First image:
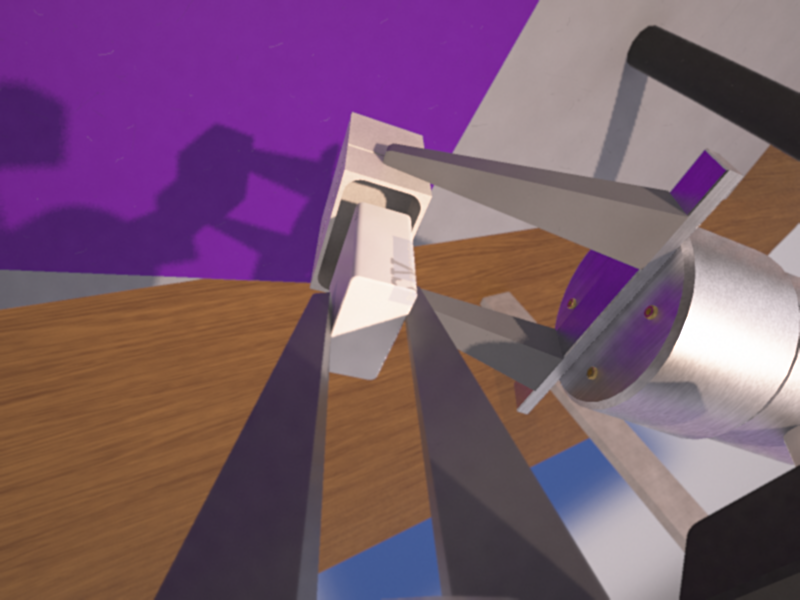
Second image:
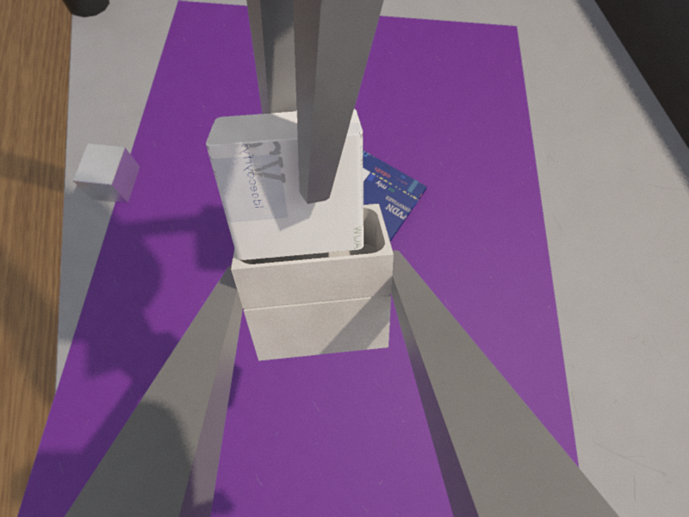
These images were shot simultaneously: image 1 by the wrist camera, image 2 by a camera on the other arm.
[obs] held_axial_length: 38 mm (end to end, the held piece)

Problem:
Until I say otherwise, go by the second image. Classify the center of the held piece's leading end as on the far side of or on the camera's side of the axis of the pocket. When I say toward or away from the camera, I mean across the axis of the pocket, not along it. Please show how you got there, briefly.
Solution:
The second image: leading end at [300, 237], pocket at [311, 233]
The first image: leading end at [367, 255], pocket at [366, 245]
Let g be the gap along the axis, d the offset away from the second image's camera, and s the offset to the right in the second image
s ≈ -3.7 mm
In the second image it looks -0.8 mm out along the axis: 0.8 g + 0.6 d + 0.01 s = -0.8
In the first image it looks 0.7 mm across the axis (right is positive): -0.98 d + 0.21 s = 0.7
Solving: g = 0.2 mm, d = -1.5 mm
=> camera's side

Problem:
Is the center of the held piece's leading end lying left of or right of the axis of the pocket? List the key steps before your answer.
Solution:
Leading end at [300, 237], pocket at [311, 233]
Gap along the axis ≈ 0.2 mm
Pushed straight in, it lands at [300, 237]
Its miss has a component of 11.1 px left
Scale that way ≈ 3.03 px/mm
Offset = 11.1 / 3.03 = 3.7 mm
=> left

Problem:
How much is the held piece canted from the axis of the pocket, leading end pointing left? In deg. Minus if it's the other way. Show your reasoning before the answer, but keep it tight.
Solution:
Leading end at [300, 237]
30 mm back along its center line: [289, 152]
If it were straight, that would be at [288, 153]
The difference has a component of 0.1 px right
At about 3.58 px/mm, that's 0.1 / 3.58 = 0.0 mm
Its rear end leans asin(0.0 / 30) = 0° that way
=> 0

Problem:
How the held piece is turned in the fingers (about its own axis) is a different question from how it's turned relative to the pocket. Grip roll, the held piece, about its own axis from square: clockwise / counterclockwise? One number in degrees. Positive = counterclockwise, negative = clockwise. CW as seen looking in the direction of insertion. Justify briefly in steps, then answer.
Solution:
Across its leading end, its midline runs from [239, 242] to [360, 232]
Square in the fingers, that would run from [241, 256] to [354, 220]
So it's rolled about 21° clockwise
=> -21

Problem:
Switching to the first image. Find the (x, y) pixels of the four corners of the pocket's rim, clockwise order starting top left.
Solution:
[348, 175], [426, 198], [380, 302], [314, 286]

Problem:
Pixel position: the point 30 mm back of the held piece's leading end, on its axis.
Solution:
[365, 314]

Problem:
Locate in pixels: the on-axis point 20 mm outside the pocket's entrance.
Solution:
[364, 283]

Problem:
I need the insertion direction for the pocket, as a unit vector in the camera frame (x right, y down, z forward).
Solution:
[-0.03, -0.67, 0.74]

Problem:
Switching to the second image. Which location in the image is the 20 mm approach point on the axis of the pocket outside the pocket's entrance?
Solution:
[305, 181]

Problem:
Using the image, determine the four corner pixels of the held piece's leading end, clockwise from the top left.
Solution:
[242, 226], [357, 216], [364, 249], [236, 261]

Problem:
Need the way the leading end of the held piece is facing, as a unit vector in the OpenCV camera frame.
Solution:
[0.04, 0.76, 0.65]

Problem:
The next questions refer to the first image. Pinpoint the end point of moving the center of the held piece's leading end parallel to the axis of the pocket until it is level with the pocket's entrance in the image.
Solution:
[367, 255]
